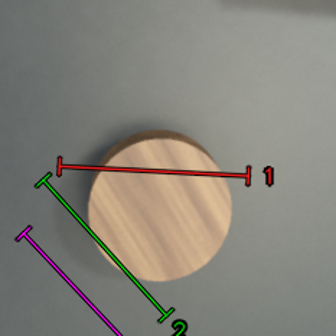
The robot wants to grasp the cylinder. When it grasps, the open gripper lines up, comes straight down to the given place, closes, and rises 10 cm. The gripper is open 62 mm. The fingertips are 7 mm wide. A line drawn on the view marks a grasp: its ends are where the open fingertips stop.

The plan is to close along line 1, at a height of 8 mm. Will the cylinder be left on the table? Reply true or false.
false
